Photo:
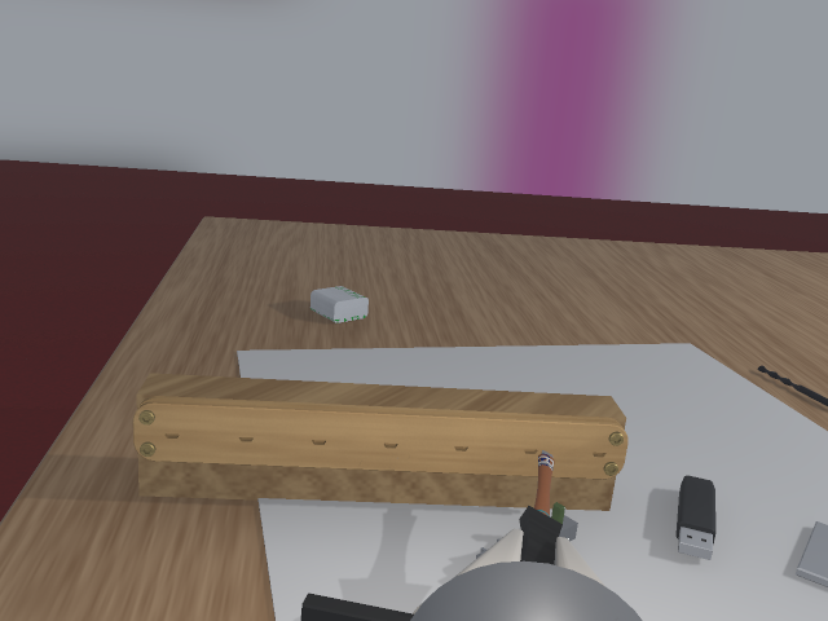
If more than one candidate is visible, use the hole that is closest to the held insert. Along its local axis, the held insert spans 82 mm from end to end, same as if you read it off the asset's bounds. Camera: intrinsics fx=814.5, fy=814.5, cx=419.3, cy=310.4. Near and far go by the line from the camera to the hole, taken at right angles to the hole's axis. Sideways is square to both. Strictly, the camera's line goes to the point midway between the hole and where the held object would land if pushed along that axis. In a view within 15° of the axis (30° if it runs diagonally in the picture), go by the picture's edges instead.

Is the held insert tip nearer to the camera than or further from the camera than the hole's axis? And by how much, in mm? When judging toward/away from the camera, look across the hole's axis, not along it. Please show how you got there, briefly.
Tip at (546, 453), hole at (530, 451)
Gap along the axis ≈ 0.6 mm
Pushed straight in, it lands at (546, 453)
Its miss has a component of 7.1 px further from the camera
Scale that way ≈ 2.24 px/mm
Offset = 7.1 / 2.24 = 3.2 mm
Answer: 3.2 mm further
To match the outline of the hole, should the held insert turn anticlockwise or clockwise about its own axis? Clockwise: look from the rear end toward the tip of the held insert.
Anticlockwise
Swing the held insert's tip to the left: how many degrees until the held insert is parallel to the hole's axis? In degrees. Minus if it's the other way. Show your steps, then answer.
Tip at (546, 453)
50 mm back along its center line: (540, 528)
If it were straight, that would be at (579, 525)
The difference has a component of 36.6 px to the left
At about 3.0 px/mm, that's 36.6 / 3.0 = 12.2 mm
Its rear end leans asin(12.2 / 50) = 14° that way, so its tip points to the right
Answer: 14
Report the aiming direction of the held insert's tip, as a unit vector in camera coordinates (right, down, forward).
[0.19, -0.34, 0.92]
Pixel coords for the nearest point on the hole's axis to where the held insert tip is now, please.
(531, 452)
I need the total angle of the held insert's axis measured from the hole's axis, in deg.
15
